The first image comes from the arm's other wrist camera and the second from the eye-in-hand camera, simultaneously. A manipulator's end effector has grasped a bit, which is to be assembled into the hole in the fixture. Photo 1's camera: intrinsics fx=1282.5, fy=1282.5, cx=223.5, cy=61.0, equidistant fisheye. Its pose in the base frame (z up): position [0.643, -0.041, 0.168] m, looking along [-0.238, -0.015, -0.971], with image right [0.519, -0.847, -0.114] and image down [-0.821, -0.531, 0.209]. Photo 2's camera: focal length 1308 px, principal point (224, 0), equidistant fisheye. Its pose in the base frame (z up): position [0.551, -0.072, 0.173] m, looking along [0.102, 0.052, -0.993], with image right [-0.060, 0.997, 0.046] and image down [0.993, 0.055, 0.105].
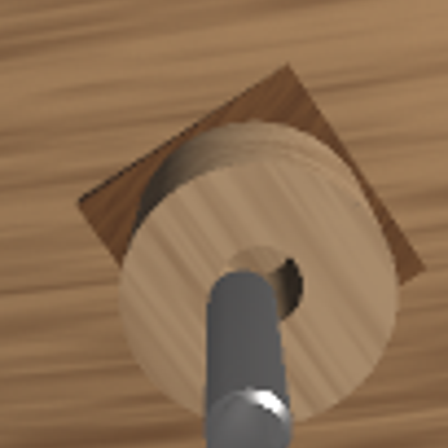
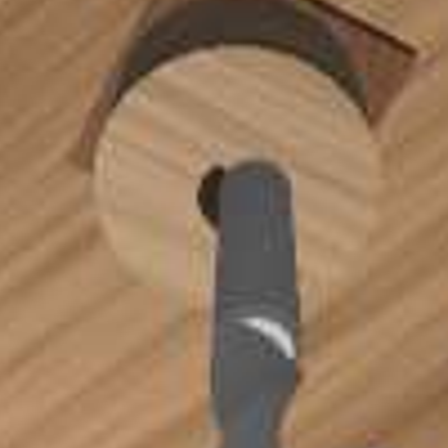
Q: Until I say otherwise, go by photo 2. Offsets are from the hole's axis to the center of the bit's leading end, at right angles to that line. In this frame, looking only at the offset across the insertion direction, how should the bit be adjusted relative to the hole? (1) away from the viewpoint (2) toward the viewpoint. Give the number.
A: 1

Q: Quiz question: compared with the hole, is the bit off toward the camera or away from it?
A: Toward it
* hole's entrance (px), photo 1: (260, 287)
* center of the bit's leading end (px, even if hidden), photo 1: (241, 300)
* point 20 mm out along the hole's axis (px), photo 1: (266, 346)
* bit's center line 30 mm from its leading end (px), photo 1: (246, 400)
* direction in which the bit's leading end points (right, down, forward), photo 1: [0.00, -0.13, 0.99]
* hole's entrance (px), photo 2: (241, 197)
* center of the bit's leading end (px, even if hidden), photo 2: (255, 189)
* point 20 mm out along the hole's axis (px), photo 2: (240, 272)
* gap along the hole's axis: 2.2 mm
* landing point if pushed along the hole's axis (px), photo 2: (255, 182)
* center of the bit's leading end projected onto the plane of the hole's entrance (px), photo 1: (241, 294)
